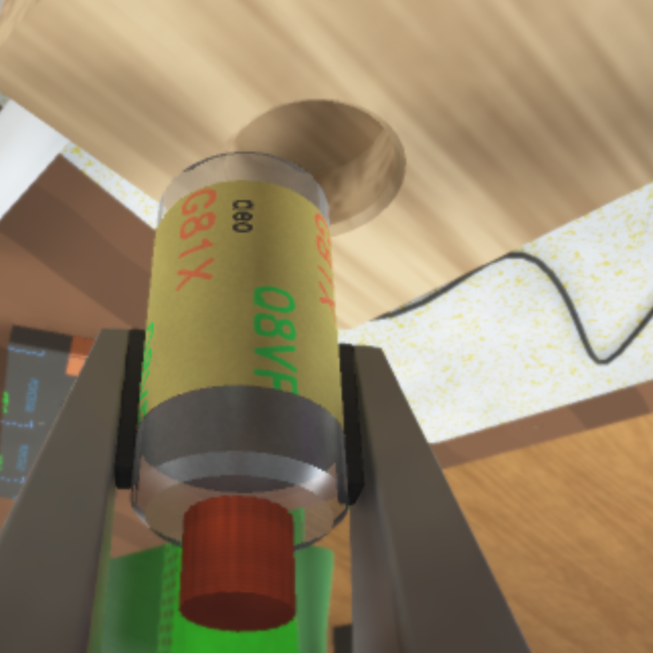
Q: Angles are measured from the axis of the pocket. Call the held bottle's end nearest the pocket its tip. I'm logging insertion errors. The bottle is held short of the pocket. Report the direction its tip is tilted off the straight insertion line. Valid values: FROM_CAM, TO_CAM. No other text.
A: FROM_CAM
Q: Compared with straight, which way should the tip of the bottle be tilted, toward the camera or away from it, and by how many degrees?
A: Toward the camera, 2°
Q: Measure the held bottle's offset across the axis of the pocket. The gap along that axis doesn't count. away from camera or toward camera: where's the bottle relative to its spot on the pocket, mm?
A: toward camera, 6.6 mm
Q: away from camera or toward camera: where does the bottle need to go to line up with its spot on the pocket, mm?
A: away from camera, 6.6 mm
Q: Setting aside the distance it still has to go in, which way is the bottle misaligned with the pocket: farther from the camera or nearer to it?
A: Nearer
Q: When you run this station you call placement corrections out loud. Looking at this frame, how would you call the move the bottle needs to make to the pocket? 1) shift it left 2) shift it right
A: 2
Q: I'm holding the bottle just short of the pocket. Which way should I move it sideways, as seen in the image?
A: Right.
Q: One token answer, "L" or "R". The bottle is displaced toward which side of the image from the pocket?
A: L
